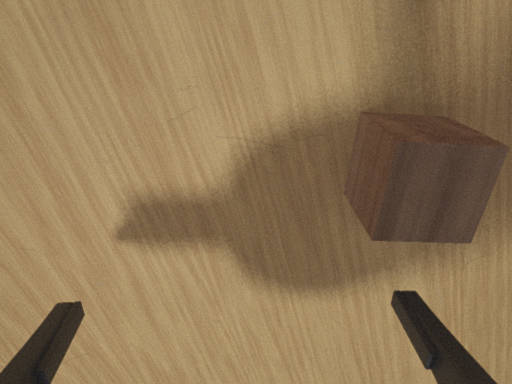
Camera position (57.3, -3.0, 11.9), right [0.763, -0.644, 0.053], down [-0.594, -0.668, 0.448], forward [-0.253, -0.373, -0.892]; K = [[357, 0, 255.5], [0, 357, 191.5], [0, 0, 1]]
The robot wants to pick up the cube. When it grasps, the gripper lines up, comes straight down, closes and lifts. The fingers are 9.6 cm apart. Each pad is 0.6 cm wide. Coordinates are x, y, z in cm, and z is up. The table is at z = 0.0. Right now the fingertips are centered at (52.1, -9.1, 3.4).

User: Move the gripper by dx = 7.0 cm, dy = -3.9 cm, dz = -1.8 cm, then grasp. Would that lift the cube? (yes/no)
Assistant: no

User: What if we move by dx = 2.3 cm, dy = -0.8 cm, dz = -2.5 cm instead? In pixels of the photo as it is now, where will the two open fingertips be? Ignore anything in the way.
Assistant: (168, 235) and (428, 228)
